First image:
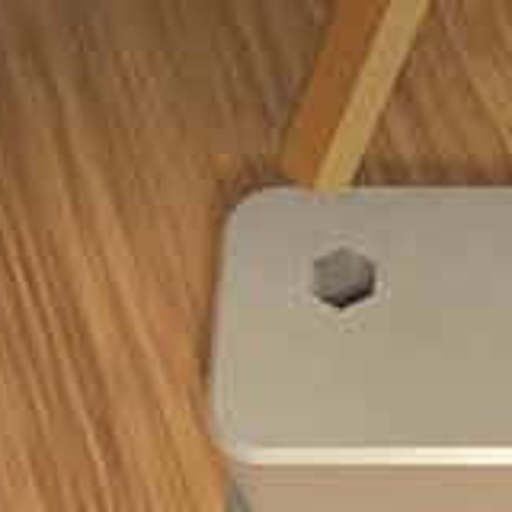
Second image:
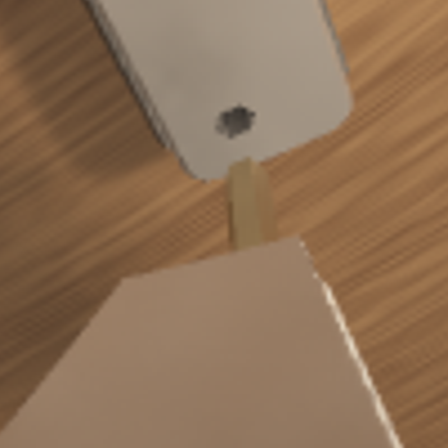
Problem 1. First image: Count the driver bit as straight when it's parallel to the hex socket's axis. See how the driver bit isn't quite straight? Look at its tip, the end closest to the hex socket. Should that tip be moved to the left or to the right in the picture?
Right
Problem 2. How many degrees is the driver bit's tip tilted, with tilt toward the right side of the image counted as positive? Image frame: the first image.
-29°
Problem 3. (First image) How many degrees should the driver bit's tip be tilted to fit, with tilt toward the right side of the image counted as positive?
29°
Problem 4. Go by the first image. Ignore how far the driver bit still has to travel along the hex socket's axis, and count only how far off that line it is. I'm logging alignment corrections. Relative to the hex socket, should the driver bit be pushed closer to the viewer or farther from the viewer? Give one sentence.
It should be pushed closer to the viewer.
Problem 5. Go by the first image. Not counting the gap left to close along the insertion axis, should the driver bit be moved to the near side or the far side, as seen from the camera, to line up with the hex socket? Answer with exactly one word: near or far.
near
